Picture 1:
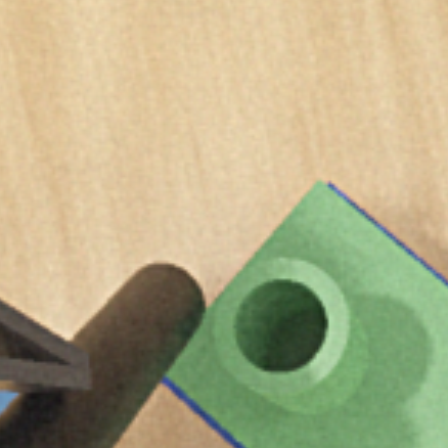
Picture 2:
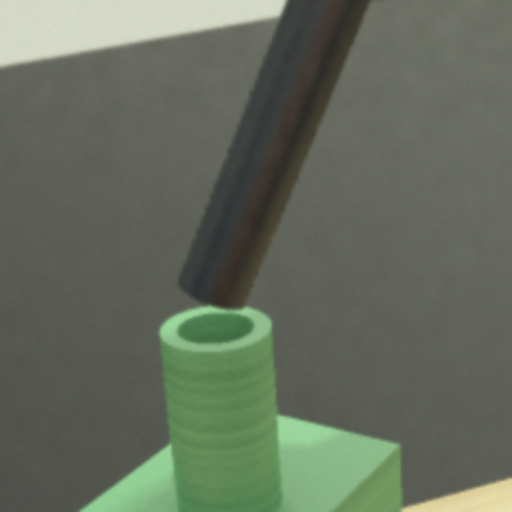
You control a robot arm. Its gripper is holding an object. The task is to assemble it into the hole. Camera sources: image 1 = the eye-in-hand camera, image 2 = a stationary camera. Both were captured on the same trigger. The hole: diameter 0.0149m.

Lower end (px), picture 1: (163, 304)
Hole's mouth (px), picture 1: (280, 326)
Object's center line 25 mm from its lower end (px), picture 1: (121, 355)
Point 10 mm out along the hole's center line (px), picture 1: (271, 316)
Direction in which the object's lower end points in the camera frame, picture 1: [0.26, -0.42, 0.87]
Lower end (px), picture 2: (211, 292)
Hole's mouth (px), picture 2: (215, 327)
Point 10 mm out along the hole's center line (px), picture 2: (211, 279)
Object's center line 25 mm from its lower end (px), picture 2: (262, 164)
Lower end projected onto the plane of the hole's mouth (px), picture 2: (216, 363)
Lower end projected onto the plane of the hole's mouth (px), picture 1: (182, 317)
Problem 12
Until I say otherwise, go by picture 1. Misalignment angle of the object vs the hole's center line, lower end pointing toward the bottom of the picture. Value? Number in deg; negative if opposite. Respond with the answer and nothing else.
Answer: -25
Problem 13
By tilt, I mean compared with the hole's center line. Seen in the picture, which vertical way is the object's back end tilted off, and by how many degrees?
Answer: Down, 25°
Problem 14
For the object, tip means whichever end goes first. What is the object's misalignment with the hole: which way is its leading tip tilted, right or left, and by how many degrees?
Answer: Right, 2 degrees
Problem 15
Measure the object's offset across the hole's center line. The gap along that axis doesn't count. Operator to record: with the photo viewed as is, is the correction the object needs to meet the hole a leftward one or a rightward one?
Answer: Rightward
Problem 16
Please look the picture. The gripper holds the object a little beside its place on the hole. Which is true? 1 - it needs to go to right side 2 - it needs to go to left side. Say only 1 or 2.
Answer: 1
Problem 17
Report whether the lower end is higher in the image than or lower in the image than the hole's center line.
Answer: Higher
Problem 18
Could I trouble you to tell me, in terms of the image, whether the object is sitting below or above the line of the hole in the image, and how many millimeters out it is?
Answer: Above, 2 mm
